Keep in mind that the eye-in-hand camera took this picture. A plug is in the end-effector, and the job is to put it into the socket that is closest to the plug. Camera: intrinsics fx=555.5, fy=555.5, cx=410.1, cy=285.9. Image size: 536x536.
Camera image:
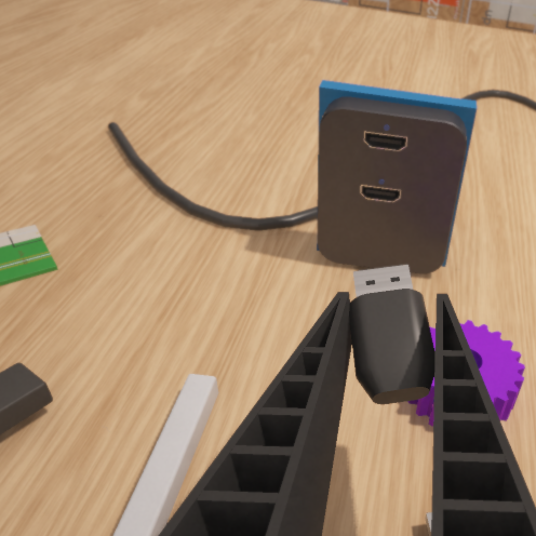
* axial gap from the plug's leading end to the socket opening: 72.6 mm
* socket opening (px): [385, 141]
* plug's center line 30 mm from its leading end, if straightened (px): [367, 358]

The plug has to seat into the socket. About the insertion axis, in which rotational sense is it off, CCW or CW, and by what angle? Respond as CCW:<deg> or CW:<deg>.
CCW:8

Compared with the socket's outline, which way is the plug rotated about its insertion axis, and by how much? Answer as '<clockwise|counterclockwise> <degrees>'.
counterclockwise 8

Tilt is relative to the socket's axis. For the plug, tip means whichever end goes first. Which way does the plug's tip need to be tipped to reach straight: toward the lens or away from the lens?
Away from the lens, by 14°.

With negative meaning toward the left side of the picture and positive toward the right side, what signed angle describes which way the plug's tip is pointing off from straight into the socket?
-15°
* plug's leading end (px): [381, 272]

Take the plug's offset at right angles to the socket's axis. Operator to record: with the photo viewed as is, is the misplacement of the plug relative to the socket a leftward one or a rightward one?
Rightward
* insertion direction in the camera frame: [0.05, -0.63, 0.77]
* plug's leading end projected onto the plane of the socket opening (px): [400, 147]
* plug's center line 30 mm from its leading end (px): [398, 379]
